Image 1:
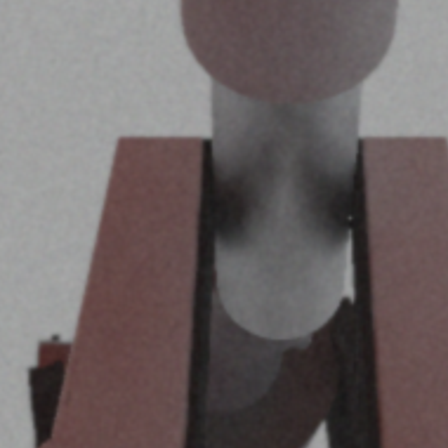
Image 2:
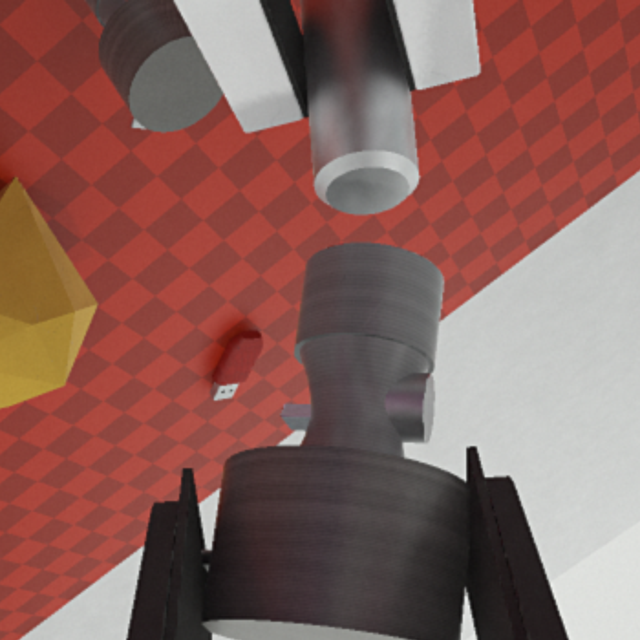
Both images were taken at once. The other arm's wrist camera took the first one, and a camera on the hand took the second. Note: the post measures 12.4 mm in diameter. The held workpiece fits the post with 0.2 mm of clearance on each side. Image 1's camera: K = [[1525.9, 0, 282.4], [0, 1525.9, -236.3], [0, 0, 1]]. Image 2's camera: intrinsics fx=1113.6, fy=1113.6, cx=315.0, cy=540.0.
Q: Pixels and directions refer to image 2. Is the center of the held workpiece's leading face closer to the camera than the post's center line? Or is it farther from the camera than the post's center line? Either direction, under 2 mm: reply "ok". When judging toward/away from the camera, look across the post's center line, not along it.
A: Farther

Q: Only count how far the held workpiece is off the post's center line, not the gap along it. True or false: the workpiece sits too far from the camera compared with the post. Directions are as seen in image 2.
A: True

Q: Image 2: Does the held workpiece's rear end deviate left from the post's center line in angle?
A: Yes

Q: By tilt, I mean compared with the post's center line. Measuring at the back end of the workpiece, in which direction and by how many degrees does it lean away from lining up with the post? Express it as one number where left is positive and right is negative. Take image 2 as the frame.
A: +11°
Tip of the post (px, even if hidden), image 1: [280, 284]
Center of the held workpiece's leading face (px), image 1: [264, 232]
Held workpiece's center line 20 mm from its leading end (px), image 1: [227, 317]
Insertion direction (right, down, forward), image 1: [0.02, -0.72, -0.70]
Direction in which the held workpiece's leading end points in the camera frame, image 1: [0.22, -0.69, -0.69]
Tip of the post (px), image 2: [367, 191]
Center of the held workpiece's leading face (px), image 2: [374, 274]
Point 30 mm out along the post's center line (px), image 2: [389, 432]
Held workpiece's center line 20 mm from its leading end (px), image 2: [355, 429]
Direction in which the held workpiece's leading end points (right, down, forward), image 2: [0.12, -0.97, 0.20]
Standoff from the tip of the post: 5.9 mm
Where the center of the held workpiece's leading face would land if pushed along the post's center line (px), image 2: [370, 231]
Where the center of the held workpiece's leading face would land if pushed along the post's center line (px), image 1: [264, 202]

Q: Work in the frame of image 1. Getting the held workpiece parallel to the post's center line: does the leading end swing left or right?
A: Left
